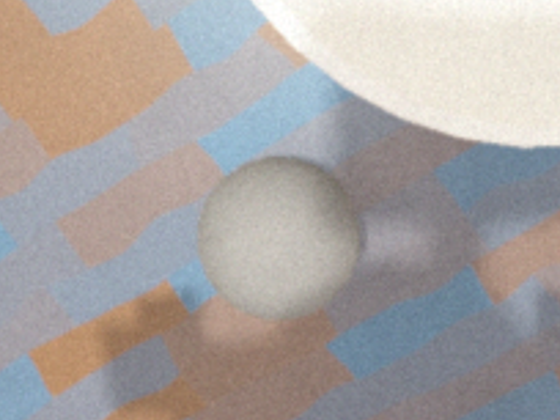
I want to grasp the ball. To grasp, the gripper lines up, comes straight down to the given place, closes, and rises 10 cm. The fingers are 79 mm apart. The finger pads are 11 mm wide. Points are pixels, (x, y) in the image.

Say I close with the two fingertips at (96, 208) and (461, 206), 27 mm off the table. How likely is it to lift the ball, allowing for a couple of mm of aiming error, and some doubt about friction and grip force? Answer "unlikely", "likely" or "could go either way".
could go either way
